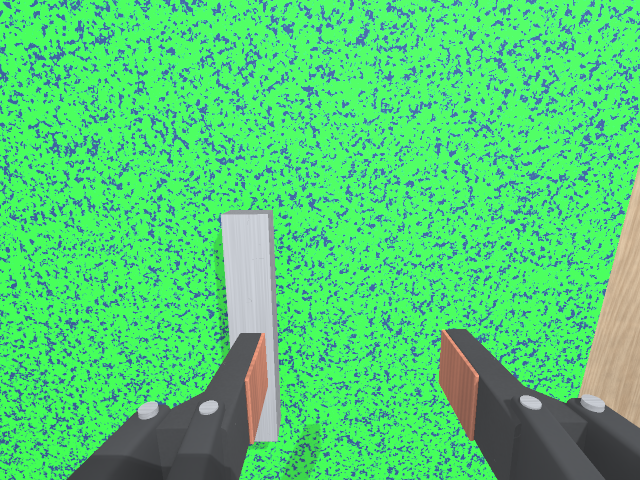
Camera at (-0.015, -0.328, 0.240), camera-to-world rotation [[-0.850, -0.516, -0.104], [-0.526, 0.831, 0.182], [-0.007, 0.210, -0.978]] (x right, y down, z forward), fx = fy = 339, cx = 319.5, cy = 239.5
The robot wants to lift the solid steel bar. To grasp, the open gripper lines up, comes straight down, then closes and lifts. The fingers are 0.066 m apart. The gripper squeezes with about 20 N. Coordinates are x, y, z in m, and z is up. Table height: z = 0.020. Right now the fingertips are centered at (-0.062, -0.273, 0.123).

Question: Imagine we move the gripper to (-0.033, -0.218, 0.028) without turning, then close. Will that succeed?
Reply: Yes.
